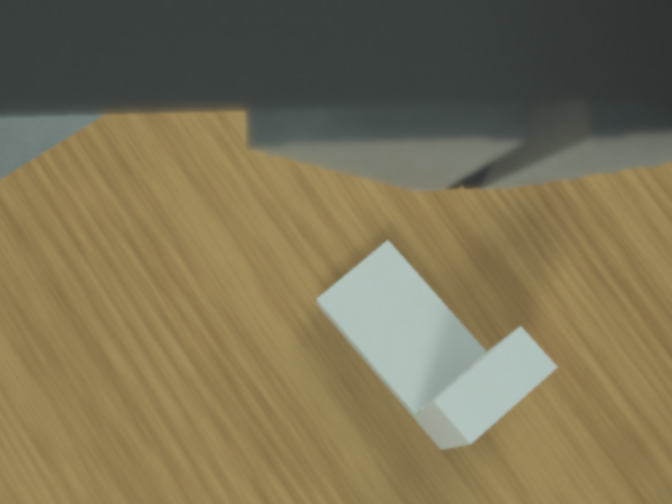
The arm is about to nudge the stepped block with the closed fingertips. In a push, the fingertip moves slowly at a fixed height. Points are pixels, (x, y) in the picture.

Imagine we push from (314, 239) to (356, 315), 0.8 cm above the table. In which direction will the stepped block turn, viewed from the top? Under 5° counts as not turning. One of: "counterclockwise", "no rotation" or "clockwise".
counterclockwise
